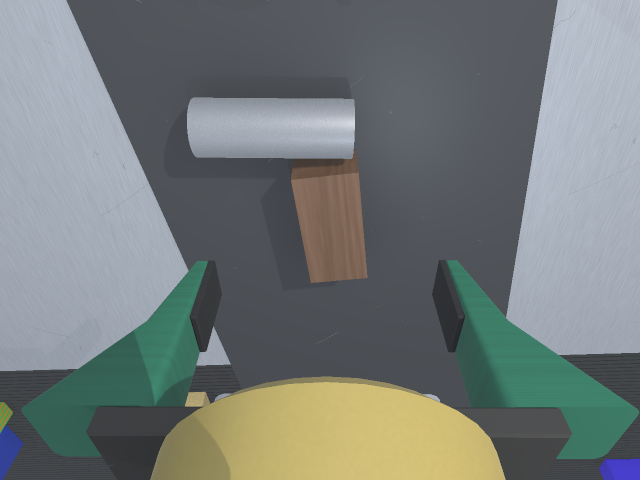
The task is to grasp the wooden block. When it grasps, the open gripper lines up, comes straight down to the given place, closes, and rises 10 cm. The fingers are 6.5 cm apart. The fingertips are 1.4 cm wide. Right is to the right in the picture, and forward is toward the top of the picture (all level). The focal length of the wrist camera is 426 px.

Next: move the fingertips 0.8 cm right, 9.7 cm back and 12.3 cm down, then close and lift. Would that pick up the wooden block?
Yes
